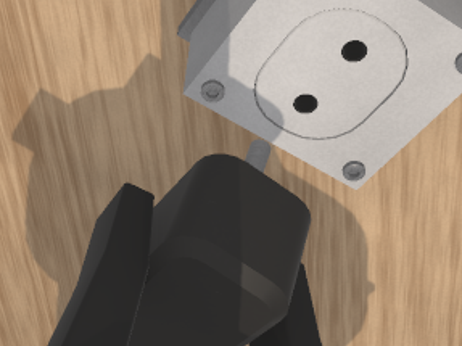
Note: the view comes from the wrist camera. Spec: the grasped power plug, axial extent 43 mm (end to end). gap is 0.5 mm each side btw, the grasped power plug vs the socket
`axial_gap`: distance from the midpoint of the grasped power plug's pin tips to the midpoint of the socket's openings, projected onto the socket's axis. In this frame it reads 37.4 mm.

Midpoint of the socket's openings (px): (329, 78)
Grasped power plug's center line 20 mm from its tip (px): (211, 236)
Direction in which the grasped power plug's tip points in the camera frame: [0.28, -0.66, 0.70]
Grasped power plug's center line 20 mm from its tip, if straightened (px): (232, 237)
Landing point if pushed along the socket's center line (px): (241, 71)

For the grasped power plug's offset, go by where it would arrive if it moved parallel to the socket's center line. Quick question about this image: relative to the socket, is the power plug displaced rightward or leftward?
It's displaced leftward.

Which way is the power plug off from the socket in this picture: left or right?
left

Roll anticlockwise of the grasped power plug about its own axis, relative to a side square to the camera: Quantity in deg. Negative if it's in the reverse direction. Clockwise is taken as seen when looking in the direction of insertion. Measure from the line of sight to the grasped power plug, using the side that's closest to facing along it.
-18.9

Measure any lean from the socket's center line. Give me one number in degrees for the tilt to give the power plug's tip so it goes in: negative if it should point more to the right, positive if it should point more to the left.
+11.9°

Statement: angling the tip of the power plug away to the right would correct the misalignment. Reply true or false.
false

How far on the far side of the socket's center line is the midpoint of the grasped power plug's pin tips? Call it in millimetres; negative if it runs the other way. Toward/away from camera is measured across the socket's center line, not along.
-2.8

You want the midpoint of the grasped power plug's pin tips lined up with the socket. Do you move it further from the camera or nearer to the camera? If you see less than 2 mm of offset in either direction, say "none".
Further
